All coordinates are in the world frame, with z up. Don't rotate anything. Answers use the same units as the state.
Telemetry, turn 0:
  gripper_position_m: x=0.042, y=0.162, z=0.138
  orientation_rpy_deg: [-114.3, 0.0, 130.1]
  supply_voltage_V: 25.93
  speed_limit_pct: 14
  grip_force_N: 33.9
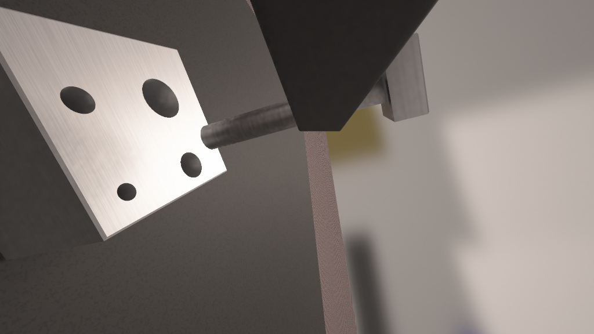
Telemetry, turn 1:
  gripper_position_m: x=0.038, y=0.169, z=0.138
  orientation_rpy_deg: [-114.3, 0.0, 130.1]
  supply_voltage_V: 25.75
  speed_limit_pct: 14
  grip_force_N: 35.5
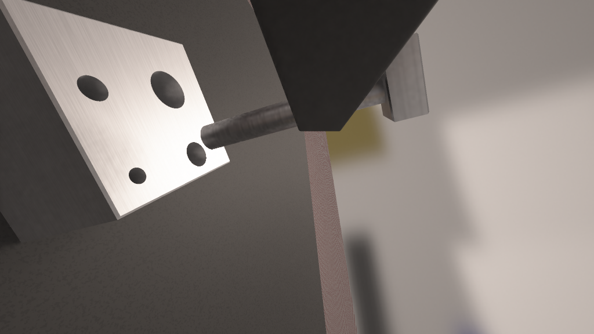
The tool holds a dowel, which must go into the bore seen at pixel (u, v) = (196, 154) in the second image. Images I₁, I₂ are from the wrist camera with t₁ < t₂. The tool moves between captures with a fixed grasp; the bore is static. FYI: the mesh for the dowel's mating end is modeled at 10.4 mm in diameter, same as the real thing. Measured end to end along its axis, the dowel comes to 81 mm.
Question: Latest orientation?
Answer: [-114.3, 0.0, 130.1]
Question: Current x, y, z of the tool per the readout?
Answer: x=0.038, y=0.169, z=0.138
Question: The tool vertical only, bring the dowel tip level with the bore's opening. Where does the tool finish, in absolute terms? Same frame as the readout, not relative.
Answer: x=0.038, y=0.169, z=0.116
